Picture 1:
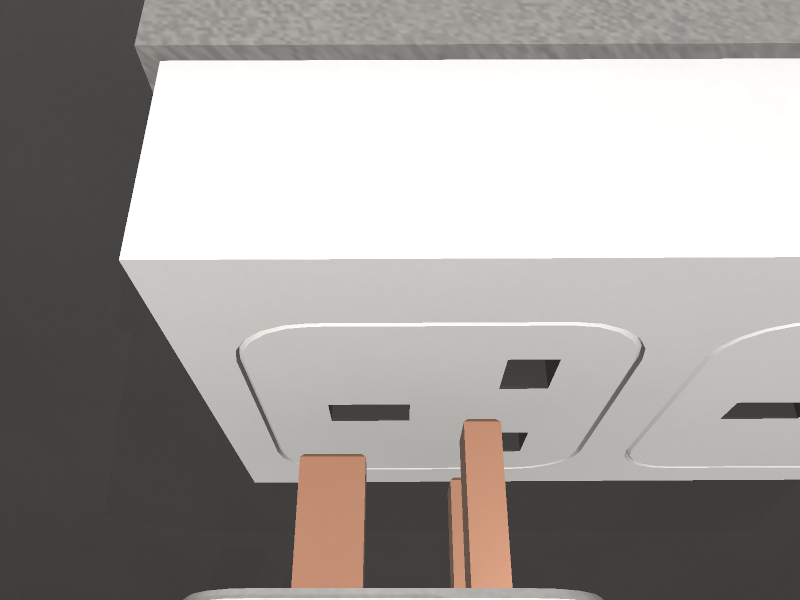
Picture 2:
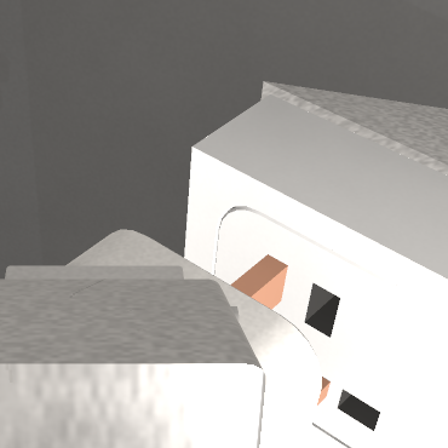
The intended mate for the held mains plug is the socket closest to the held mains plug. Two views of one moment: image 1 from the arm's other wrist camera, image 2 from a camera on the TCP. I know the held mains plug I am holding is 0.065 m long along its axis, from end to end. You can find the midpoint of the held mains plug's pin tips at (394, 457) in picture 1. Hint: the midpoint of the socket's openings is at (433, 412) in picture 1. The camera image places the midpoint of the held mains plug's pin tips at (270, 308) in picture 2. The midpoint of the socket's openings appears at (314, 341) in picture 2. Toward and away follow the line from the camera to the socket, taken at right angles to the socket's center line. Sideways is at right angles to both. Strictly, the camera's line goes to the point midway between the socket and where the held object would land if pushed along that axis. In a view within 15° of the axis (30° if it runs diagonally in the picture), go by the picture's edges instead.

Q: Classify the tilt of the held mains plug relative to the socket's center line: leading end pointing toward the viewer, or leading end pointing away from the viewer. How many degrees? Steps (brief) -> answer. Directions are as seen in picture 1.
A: Leading end at (394, 457)
10 mm back along its center line: (394, 540)
If it were straight, that would be at (394, 540)
The difference has a component of 0.2 px toward the viewer
At about 1.76 px/mm, that's 0.2 / 1.76 = 0.1 mm
Its tail end leans asin(0.1 / 10) = 1° that way, so its leading end points away from the viewer
=> 1° away
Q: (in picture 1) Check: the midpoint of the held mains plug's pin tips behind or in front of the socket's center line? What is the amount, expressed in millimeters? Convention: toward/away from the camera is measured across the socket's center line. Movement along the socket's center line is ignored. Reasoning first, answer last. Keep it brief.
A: Picture 1: leading end at (394, 457), socket at (433, 412)
Picture 2: leading end at (270, 308), socket at (314, 341)
Let g be the gap along the axis, d the offset away from picture 1's camera, and s the offset to the right in picture 1
s ≈ -4.8 mm
In picture 1 it looks 5.5 mm out along the axis: 0.94 g + 0.35 d + 0.01 s = 5.5
In picture 2 it looks -9.1 mm across the axis (down is positive): -0.91 d + 0.41 s = -9.1
Solving: g = 3.0 mm, d = 7.8 mm
=> 7.8 mm behind
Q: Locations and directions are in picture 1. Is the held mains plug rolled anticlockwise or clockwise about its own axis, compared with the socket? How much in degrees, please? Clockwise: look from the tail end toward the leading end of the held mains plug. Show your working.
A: Across its leading end, its midline runs from (301, 457) to (486, 457)
Matched to the socket, that would run from (302, 457) to (486, 457)
So it's rolled about 0°
=> 0°
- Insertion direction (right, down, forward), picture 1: [-0.01, -0.87, 0.49]
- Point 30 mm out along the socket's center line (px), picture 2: (203, 443)
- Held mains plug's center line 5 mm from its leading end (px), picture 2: (252, 324)
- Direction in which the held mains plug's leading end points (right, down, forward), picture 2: [0.68, -0.55, 0.49]
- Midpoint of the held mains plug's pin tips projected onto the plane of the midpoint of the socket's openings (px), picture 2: (280, 300)
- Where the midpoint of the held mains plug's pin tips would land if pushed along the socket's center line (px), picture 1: (394, 435)
